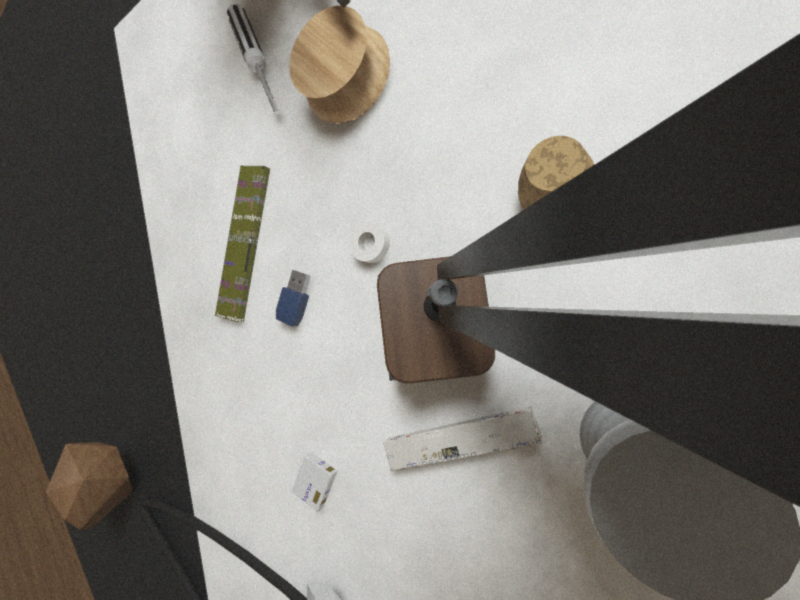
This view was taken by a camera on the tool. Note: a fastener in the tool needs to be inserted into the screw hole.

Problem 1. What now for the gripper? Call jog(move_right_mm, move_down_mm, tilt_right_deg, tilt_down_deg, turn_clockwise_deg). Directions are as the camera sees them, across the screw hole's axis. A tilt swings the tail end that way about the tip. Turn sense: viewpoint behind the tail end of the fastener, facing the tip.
jog(3.5, 3.7, -5, -7, 0)
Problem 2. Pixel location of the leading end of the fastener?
(433, 293)
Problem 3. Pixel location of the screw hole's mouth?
(440, 304)
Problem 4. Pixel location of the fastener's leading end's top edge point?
(433, 285)
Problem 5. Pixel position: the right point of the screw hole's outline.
(449, 304)
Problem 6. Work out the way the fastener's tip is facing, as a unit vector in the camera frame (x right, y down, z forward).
[-0.06, -0.01, 1.00]
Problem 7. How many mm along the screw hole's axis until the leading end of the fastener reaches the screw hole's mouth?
Unclear from nearly end-on: roughly 0 to 16 mm. A side view would settle it.
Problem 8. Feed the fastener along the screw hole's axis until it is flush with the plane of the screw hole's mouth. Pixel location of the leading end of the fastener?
(431, 295)
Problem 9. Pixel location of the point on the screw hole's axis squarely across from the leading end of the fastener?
(442, 302)
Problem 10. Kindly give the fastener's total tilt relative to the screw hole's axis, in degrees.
9
